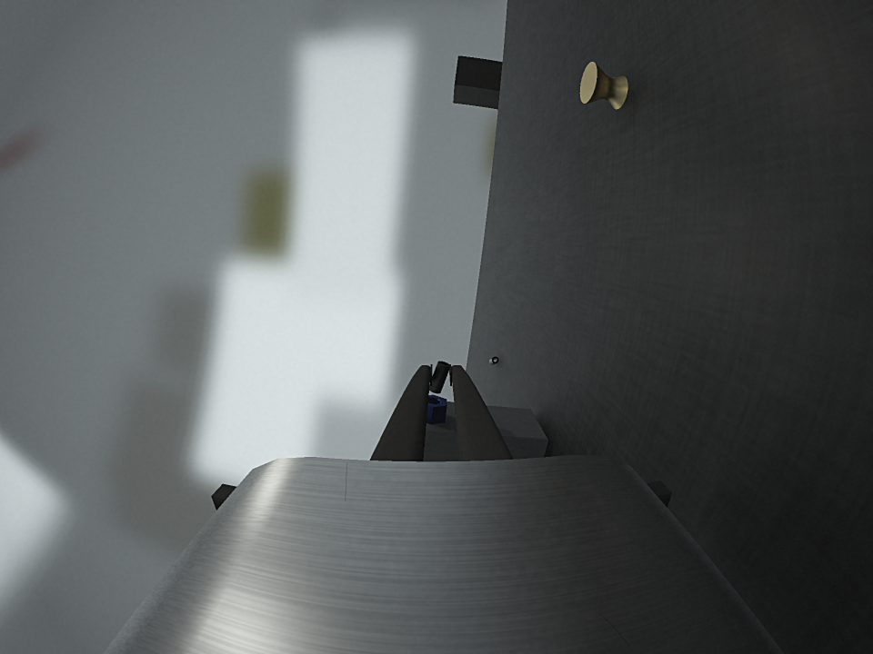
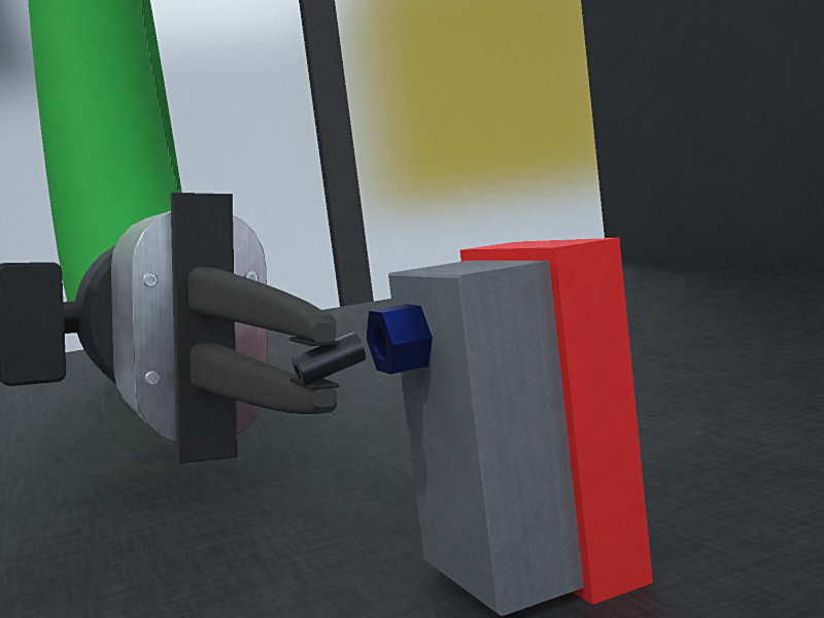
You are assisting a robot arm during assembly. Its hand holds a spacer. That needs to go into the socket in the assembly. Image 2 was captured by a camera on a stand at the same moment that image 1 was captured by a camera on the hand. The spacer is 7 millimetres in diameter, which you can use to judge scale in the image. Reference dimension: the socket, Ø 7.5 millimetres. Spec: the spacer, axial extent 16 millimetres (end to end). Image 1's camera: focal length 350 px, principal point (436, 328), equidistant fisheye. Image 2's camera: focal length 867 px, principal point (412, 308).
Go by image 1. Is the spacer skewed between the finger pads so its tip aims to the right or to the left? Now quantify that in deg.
Left, 19°
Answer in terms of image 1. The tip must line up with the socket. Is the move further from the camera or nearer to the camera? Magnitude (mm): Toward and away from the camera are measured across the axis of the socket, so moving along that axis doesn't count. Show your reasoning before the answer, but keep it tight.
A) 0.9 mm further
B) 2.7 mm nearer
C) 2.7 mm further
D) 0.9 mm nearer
Image 1: tip at (434, 390), socket at (433, 400)
Image 2: tip at (359, 346), socket at (379, 342)
Let g be the gap along the axis, d the offset away from image 1's camera, and s the offset to the right in image 1
s ≈ -0.1 mm
In image 1 it looks 5.4 mm out along the axis: 0.92 g + 0.39 d = 5.4
In image 2 it looks 4.8 mm out along the axis: 0.93 g - 0.35 d + 0.07 s = 4.8
Solving: g = 5.5 mm, d = 0.9 mm
Answer: D
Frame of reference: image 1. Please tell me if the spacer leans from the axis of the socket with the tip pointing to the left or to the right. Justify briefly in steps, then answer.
Tip at (434, 390)
10 mm back along its center line: (440, 373)
If it were straight, that would be at (436, 372)
The difference has a component of 4.1 px to the right
At about 1.97 px/mm, that's 4.1 / 1.97 = 2.1 mm
Its back end leans asin(2.1 / 10) = 12° that way, so its tip points to the left
Answer: Left
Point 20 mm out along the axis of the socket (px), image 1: (437, 364)
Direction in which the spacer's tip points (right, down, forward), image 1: [-0.32, 0.92, 0.22]
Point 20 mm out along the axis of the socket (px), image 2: (297, 357)
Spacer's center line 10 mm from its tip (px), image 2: (319, 362)
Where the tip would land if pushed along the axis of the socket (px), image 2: (380, 342)
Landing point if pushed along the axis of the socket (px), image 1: (433, 399)
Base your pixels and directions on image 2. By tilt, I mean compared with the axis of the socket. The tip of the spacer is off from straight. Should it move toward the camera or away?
away
